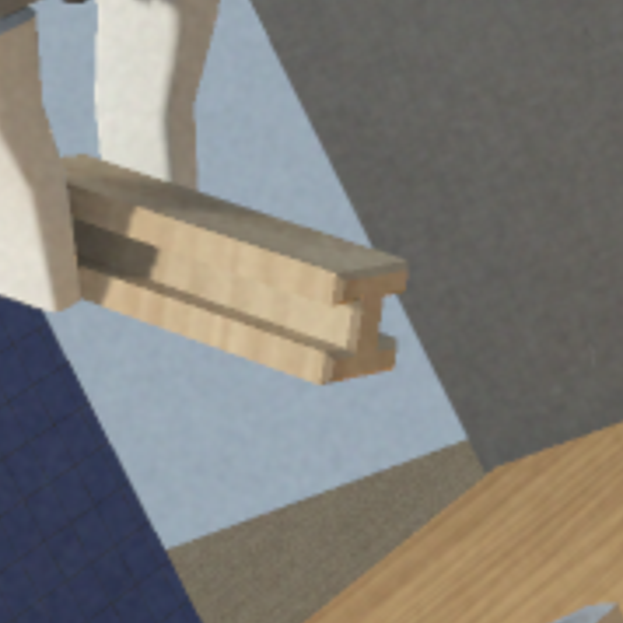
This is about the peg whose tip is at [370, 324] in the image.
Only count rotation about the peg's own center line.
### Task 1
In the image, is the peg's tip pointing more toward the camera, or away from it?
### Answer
toward
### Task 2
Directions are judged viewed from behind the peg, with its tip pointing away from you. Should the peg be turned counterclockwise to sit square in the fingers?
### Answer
no
